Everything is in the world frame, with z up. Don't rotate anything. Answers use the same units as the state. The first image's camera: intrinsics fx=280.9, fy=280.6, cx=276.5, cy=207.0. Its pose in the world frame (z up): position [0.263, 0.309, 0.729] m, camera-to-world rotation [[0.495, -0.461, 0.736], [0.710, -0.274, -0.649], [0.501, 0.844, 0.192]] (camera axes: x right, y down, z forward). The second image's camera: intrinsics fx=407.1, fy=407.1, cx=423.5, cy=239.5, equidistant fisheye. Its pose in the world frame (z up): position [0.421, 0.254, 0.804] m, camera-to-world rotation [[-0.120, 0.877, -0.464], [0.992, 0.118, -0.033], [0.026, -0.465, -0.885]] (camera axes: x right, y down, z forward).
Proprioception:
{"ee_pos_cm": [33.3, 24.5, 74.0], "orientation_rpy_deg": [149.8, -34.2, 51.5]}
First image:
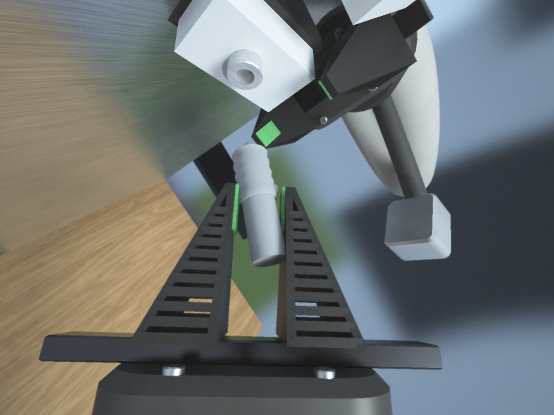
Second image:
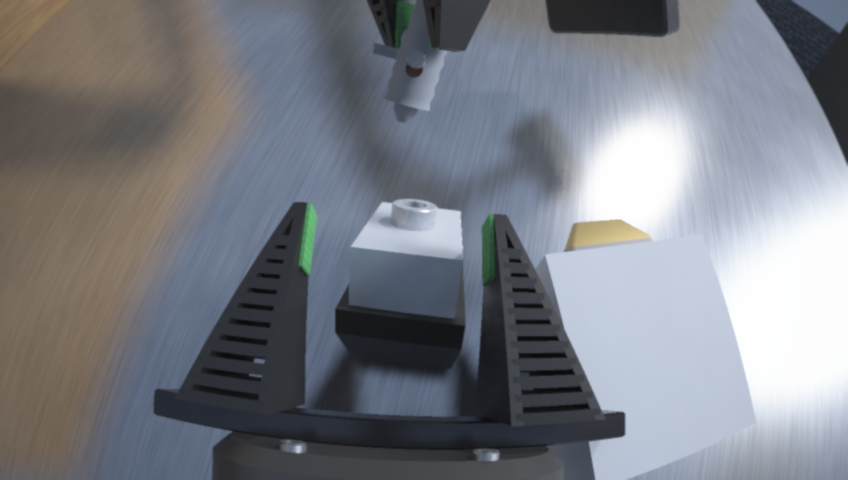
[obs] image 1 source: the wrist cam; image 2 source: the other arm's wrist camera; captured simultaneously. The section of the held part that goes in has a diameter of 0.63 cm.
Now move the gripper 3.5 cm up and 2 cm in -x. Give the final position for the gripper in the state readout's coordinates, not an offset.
[31.3, 24.5, 77.5]
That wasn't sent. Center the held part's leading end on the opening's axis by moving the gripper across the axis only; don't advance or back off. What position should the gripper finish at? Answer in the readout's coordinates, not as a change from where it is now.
[32.9, 25.0, 73.6]
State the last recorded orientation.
[149.8, -34.2, 51.5]
